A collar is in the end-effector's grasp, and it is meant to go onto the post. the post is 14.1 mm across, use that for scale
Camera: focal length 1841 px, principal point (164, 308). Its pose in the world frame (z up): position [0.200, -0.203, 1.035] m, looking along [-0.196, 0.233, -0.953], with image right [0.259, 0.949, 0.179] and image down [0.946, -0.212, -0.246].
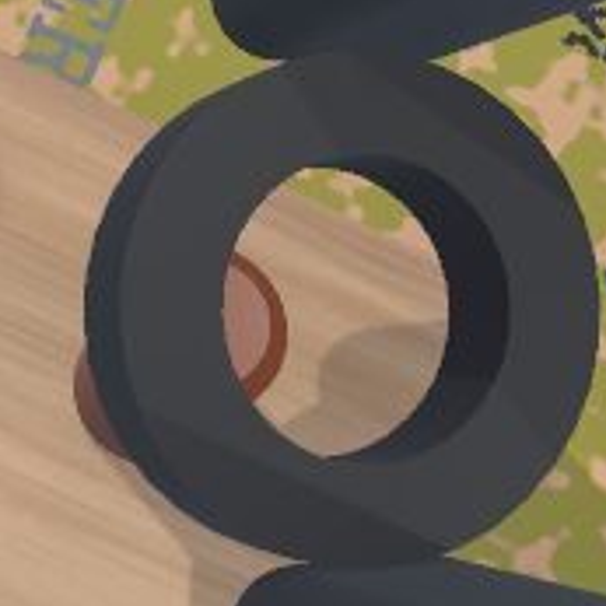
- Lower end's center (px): (316, 312)
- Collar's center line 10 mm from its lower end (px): (369, 309)
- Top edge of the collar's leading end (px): (331, 72)
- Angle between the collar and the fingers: 0°
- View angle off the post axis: 18°
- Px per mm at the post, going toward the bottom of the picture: 12.6
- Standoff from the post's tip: 4.6 mm
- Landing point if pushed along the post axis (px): (301, 326)
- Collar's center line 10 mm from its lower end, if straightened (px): (353, 277)

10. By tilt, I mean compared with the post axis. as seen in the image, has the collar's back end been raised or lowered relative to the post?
it's been lowered.

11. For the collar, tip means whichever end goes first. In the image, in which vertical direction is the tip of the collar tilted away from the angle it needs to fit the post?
Up

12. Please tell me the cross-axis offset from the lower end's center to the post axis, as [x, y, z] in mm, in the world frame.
[-2.0, -7.4, 0.0]

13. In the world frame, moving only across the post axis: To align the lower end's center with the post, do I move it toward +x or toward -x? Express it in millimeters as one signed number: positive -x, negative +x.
2.0

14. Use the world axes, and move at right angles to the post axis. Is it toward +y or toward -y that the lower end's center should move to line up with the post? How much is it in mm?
-y, 7.4 mm

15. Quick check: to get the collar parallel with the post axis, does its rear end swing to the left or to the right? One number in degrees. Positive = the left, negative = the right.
7

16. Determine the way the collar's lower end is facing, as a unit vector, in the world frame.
[-0.24, -0.06, -0.97]
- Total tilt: 15°
